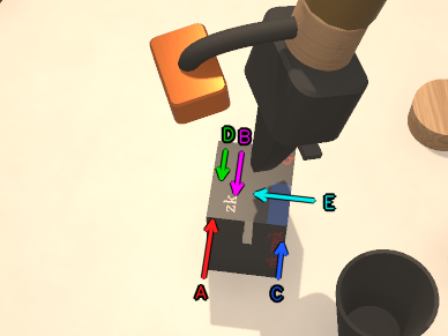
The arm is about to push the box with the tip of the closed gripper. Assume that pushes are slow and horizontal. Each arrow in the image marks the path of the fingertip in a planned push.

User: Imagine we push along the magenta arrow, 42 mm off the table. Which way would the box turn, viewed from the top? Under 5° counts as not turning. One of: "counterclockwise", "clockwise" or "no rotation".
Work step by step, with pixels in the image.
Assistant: The push goes from (241, 152) to (235, 192).
In the image, it goes mostly down.
The center of mass is at (250, 212). Projected to the push's height, it's at (249, 216).
The push's line passes left of the center of mass.
Pushing down, left of the center of mass, turns it counterclockwise.
Answer: counterclockwise
